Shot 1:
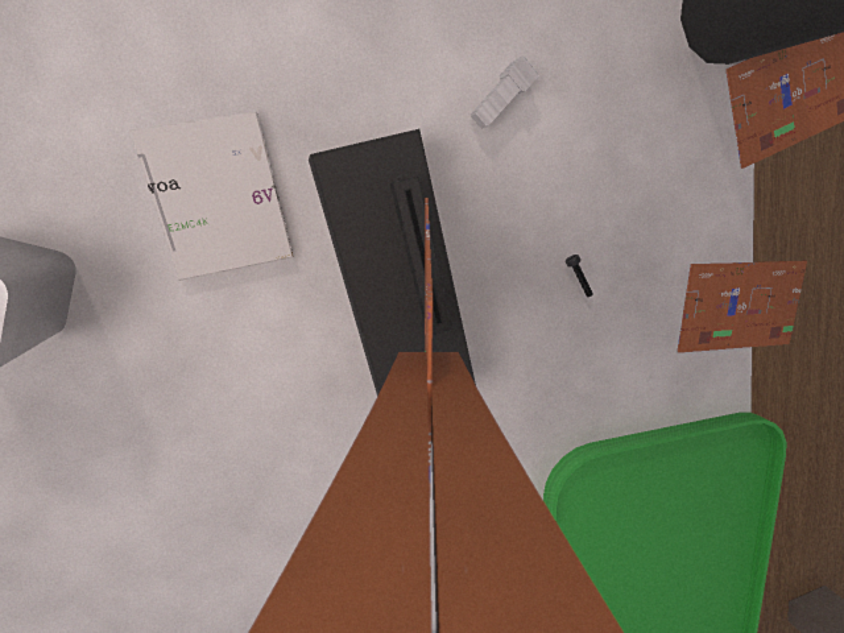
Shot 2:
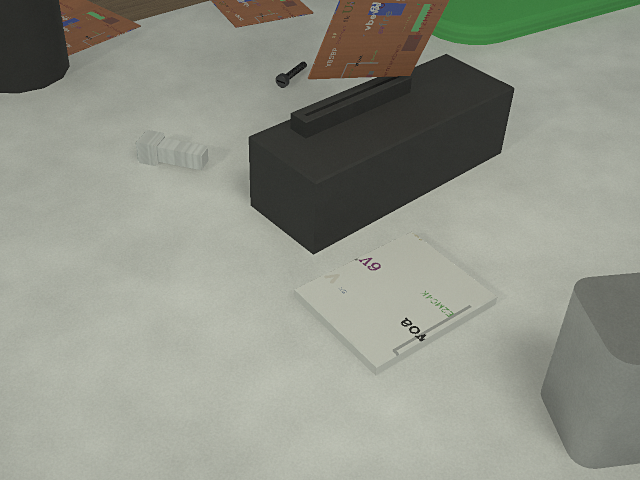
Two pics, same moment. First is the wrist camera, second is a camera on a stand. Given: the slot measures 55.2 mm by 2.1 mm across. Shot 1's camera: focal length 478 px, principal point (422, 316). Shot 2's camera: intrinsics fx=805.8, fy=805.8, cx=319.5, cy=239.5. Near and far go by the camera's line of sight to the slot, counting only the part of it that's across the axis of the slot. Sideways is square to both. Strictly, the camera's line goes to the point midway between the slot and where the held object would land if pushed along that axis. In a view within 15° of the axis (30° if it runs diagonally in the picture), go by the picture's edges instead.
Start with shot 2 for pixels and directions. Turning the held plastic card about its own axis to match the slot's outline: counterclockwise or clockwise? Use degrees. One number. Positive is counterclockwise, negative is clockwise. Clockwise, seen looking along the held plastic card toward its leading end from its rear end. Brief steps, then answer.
Across its leading end, its midline runs from (310, 79) to (407, 75)
Matched to the slot, that would run from (317, 87) to (400, 67)
So it's rolled about 12° clockwise
Final answer: 12
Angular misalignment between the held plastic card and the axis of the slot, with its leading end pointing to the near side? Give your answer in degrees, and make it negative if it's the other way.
-5
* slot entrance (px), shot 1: (424, 260)
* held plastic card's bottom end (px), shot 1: (426, 268)
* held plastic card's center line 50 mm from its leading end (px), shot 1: (427, 332)
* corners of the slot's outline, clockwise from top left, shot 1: (406, 192), (411, 190), (441, 322), (437, 323)
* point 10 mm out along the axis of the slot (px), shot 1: (431, 263)
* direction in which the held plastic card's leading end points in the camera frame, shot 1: [0.00, -0.46, 0.89]
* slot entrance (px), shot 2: (353, 93)
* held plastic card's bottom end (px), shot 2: (360, 77)
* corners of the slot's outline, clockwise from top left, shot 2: (304, 112), (396, 74), (399, 76), (307, 114)
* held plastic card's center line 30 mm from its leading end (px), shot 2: (387, 18)
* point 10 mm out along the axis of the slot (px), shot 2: (355, 73)
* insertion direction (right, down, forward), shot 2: [-0.03, 0.77, 0.64]
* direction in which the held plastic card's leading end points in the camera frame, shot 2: [-0.33, 0.65, 0.69]
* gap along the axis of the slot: 8.5 mm
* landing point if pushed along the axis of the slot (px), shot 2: (359, 94)
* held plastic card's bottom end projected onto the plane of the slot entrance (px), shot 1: (420, 265)
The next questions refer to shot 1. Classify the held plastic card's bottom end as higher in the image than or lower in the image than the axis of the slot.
lower
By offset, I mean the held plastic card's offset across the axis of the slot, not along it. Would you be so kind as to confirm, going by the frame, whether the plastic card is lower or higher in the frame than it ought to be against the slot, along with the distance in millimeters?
Lower, 2.6 mm
